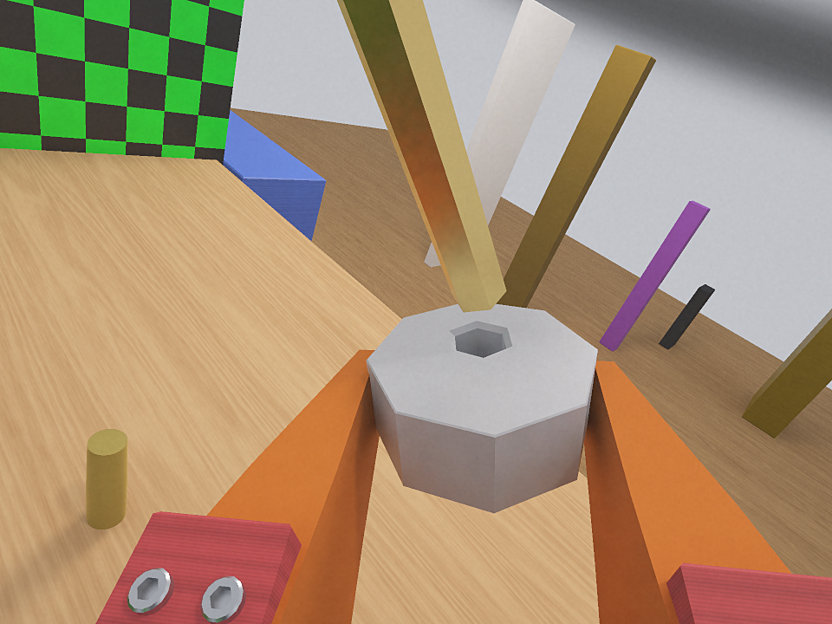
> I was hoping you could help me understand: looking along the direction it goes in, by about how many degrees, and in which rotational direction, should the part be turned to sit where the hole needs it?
17° clockwise
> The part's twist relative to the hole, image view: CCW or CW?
CCW
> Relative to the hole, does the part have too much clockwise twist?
No.
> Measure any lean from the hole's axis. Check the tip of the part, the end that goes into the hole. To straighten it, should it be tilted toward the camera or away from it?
Toward the camera
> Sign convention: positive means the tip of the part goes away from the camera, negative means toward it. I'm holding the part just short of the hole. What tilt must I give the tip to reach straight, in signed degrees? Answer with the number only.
-16
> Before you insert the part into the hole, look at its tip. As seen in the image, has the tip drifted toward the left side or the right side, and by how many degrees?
The right side, 14 degrees
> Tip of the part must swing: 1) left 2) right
1
